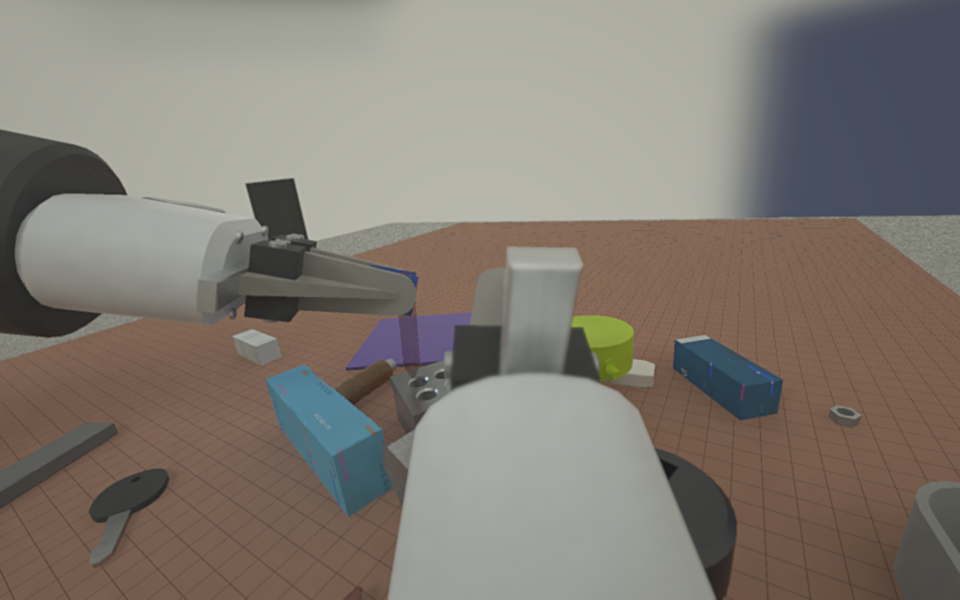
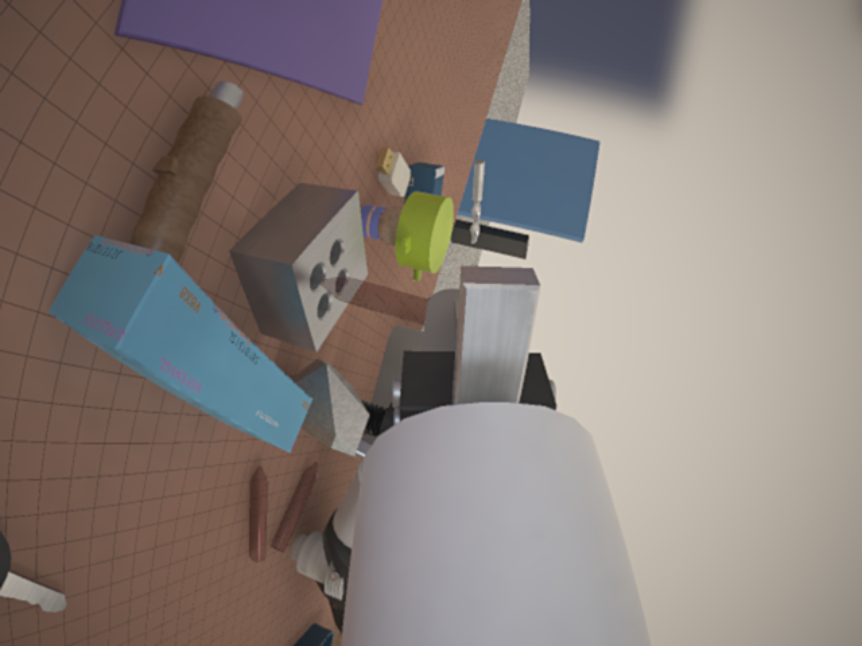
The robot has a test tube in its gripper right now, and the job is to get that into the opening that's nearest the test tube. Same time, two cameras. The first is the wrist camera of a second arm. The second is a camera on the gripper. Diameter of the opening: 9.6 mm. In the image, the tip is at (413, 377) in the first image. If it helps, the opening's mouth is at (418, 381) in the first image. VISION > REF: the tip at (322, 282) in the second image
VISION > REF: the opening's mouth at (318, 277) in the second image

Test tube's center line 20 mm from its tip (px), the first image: (410, 344)
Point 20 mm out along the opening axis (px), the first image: (412, 347)
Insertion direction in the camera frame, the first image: [0.10, 0.94, 0.32]
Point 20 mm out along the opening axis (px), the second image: (369, 289)
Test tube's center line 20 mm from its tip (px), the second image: (376, 297)
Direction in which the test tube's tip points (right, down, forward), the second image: [-0.95, -0.28, 0.11]
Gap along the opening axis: 3.1 mm
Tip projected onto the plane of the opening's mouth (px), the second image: (314, 280)
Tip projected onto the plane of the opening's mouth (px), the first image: (413, 382)
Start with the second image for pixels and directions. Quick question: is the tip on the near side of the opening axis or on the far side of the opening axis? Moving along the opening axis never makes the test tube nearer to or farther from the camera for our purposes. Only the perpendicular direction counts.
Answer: Near side
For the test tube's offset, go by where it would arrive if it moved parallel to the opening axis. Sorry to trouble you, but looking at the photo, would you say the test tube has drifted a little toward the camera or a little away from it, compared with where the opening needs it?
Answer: toward
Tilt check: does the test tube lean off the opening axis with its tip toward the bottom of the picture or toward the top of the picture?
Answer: Up
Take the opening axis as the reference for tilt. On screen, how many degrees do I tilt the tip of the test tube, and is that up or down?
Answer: 2°, down
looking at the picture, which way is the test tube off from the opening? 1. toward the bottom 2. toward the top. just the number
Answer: 1
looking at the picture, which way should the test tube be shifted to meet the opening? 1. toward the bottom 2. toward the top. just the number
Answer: 2
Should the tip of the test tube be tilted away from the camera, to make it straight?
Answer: Yes
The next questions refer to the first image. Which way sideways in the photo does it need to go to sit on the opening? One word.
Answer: right
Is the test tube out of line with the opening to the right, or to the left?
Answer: left
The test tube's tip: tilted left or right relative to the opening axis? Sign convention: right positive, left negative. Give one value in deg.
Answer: -4
